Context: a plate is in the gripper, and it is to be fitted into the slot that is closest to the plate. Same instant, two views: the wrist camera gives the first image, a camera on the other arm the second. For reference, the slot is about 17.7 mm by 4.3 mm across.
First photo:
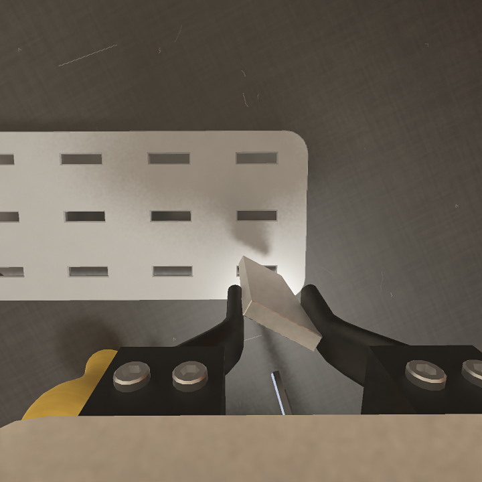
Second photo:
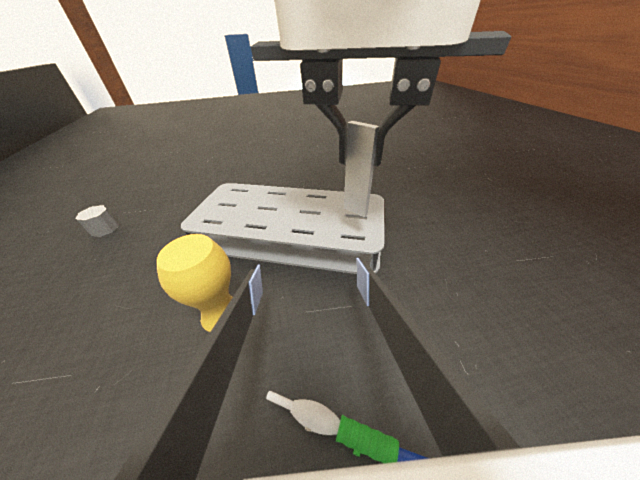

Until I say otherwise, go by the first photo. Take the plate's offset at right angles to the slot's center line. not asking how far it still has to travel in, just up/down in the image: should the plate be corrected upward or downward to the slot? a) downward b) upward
a
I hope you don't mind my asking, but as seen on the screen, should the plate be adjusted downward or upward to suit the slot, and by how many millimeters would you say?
Downward, 4.8 mm
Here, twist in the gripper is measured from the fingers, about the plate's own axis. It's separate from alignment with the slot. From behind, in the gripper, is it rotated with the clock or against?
with
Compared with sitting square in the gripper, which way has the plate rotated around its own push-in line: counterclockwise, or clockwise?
It has rotated clockwise, by 28 degrees.
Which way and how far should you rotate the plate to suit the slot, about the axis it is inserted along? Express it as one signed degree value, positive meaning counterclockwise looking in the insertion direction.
+28°
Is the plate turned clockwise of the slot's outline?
Yes.
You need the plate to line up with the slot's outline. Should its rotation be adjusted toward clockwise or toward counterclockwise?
It should be adjusted toward counterclockwise.
